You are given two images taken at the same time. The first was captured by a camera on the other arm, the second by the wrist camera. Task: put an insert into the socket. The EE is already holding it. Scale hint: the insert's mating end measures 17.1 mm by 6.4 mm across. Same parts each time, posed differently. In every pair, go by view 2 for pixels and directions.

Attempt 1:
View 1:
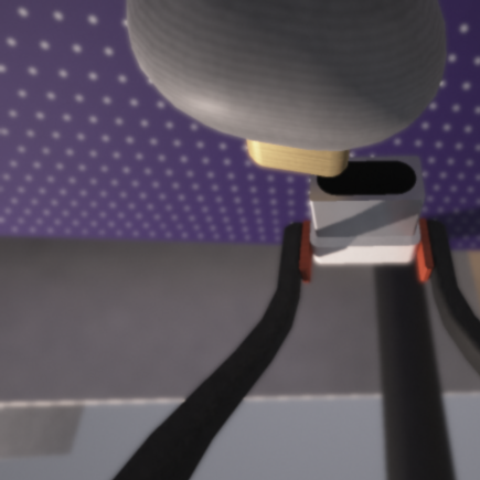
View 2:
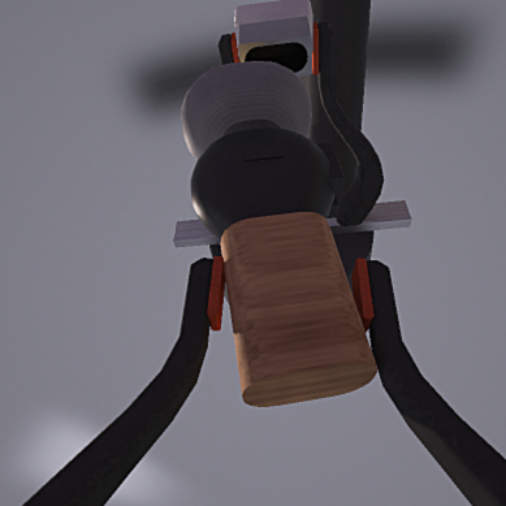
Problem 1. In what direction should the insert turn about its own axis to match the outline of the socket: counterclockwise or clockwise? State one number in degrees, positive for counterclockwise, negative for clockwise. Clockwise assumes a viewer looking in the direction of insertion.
6
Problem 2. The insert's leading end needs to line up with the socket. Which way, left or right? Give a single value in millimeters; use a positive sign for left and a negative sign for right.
-11.8
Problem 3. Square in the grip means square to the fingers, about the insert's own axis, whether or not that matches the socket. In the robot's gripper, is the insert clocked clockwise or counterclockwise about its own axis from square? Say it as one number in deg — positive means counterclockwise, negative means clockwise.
0
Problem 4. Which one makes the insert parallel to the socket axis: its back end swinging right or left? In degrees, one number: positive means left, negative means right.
8
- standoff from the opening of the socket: 7.0 mm

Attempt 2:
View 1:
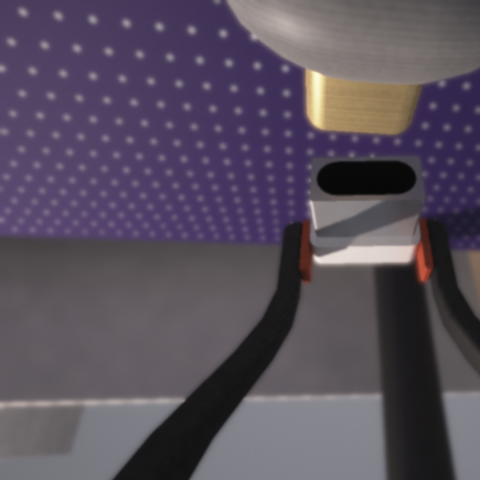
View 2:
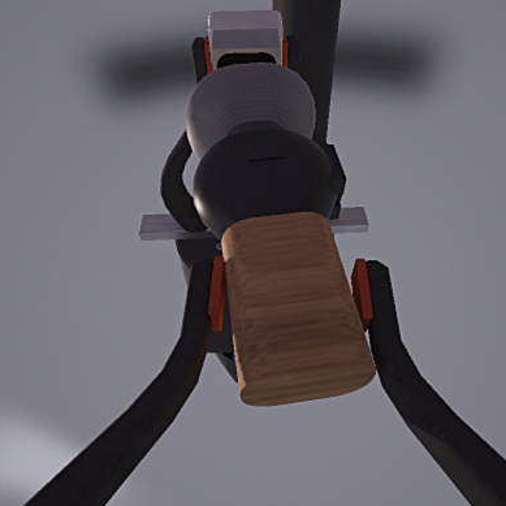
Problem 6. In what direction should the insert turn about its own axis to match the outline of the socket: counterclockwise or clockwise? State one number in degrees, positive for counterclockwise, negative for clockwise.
0
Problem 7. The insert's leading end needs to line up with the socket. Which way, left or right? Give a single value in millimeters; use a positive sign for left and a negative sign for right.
-1.5
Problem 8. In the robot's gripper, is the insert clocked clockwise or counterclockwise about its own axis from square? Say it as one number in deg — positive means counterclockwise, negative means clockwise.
0
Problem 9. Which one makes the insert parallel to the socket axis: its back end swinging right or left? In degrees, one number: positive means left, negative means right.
6
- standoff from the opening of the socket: 12.4 mm

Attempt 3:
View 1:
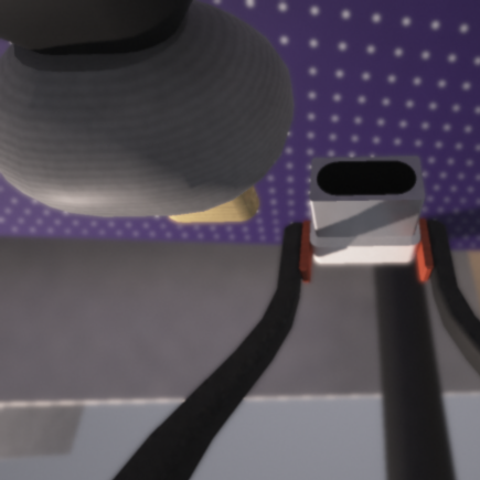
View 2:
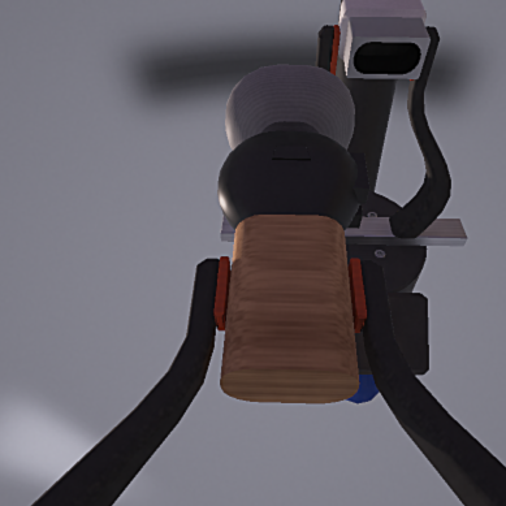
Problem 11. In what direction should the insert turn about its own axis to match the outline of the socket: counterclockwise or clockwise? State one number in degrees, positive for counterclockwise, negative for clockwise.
0
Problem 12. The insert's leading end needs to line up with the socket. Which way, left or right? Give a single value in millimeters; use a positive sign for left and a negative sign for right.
-29.1
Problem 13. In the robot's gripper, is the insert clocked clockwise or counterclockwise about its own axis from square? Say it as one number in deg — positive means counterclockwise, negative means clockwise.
0
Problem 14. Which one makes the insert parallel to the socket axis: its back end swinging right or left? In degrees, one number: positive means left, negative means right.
0
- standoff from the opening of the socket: 1.0 mm
